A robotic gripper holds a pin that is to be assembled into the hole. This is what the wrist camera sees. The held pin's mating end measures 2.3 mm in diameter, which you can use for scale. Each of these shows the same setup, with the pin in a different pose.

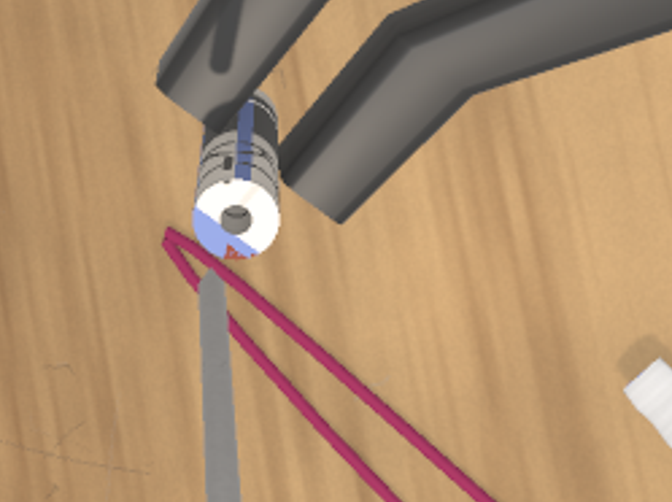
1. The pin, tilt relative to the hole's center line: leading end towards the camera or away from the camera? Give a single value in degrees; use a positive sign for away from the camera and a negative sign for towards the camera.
-0.9

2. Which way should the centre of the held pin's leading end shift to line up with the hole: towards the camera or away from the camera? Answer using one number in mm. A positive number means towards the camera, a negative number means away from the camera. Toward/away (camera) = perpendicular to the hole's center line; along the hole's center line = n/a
-2.0
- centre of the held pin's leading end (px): [210, 269]

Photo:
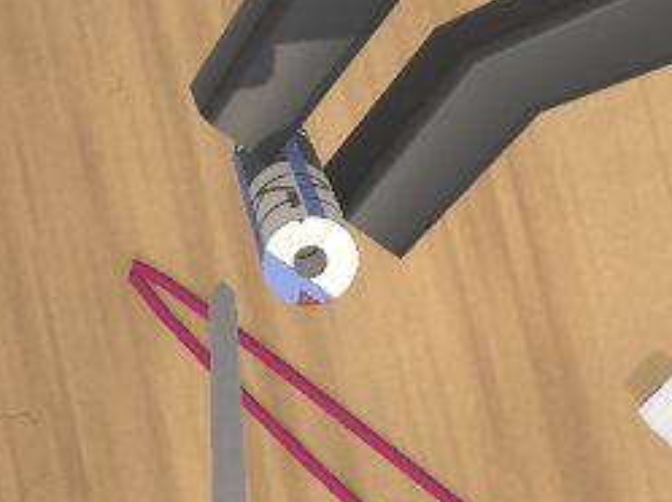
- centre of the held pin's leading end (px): [222, 281]

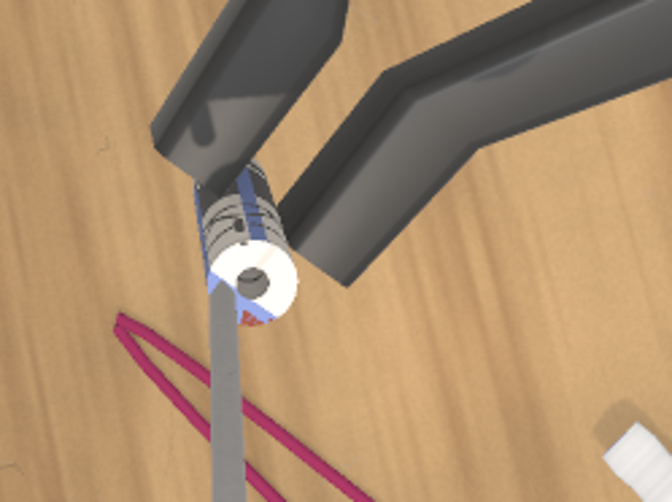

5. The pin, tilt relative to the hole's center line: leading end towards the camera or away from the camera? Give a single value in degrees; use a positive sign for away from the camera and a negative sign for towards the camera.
-3.1

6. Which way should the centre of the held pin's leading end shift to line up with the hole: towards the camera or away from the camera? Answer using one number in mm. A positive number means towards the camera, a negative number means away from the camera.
-4.2
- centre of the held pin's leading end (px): [222, 281]

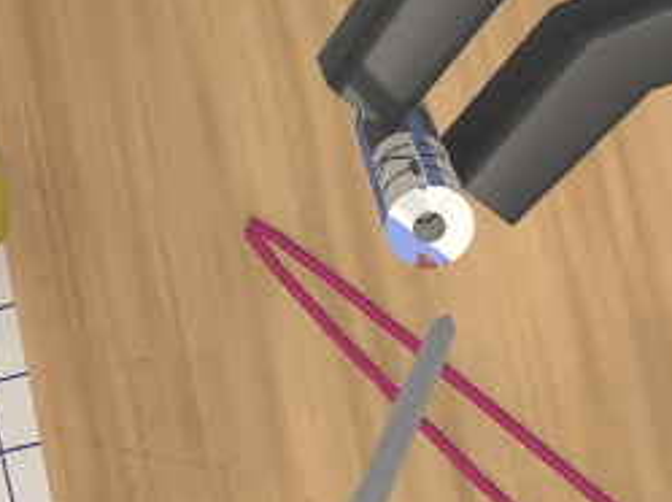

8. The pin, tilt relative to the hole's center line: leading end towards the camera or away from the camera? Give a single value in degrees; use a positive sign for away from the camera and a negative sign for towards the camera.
10.6

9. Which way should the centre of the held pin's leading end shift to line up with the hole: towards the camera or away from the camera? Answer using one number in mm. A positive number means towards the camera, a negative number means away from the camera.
3.1
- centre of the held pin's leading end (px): [449, 315]
